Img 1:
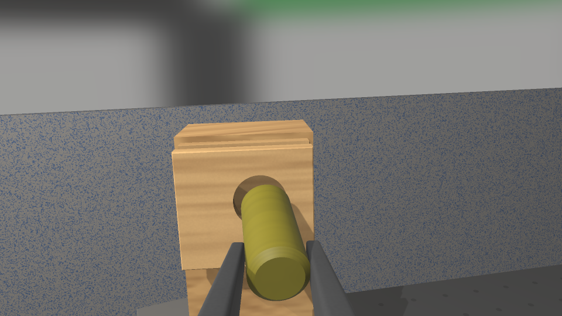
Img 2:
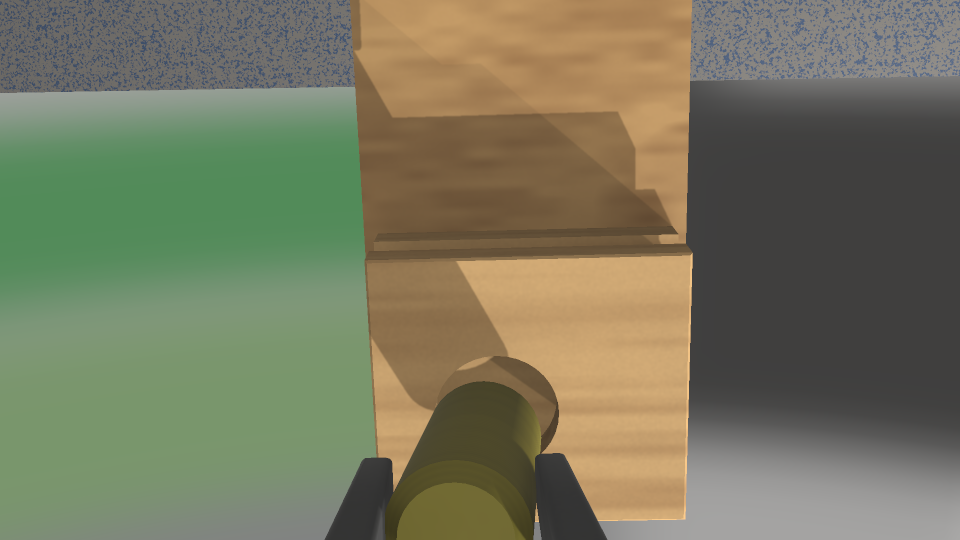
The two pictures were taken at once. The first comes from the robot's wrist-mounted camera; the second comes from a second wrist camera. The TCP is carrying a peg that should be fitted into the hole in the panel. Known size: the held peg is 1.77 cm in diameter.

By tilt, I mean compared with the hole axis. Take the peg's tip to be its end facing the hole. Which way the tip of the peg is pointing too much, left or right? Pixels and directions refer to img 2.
It points too much to the right.
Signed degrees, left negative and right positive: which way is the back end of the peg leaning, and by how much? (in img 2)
-4°
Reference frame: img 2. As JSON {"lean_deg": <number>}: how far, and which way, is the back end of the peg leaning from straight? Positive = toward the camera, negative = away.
{"lean_deg": 8}
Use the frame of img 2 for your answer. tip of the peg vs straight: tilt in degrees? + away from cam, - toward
+8°
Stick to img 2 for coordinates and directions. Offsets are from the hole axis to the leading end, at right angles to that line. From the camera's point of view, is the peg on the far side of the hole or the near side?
The far side
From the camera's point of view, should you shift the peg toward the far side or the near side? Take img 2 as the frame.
The near side
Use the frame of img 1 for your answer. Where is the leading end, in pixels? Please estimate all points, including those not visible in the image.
(265, 204)
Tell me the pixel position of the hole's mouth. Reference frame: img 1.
(260, 201)
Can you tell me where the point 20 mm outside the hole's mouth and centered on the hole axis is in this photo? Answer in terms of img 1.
(260, 220)
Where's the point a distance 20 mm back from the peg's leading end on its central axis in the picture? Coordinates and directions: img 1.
(271, 233)
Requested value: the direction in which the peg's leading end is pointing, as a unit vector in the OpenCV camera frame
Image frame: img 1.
[-0.12, -0.36, 0.93]
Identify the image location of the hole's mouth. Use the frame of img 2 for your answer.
(497, 414)
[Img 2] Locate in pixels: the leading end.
(485, 433)
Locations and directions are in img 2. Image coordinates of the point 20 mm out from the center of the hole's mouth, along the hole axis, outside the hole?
(497, 470)
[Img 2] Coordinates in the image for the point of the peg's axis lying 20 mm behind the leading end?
(474, 474)
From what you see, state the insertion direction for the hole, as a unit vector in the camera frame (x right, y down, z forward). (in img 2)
[0.02, -0.26, 0.97]
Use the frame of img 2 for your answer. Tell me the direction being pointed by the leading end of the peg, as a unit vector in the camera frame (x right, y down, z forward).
[0.09, -0.11, 0.99]
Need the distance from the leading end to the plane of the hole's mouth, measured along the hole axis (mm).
5.9
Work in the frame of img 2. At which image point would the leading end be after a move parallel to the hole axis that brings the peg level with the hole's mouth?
(485, 417)
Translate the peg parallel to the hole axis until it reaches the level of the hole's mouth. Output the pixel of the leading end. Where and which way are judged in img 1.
(265, 199)
